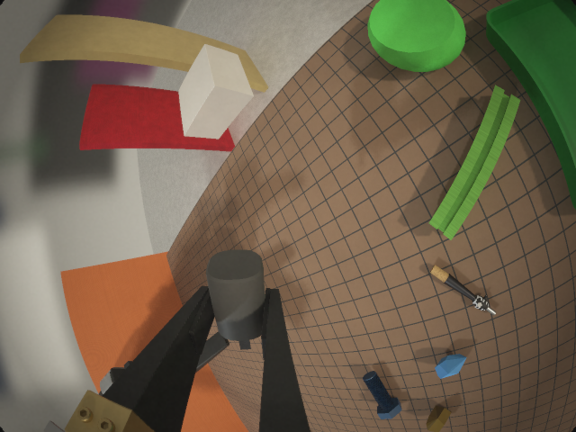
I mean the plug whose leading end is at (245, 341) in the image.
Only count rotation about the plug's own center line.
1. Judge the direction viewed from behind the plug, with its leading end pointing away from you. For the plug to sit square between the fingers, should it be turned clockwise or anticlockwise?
clockwise
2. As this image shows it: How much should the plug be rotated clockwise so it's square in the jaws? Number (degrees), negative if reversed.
+9
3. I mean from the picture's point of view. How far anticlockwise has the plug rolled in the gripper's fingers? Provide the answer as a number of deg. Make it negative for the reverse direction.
+9
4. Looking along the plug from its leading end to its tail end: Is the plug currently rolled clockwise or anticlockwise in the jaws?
clockwise
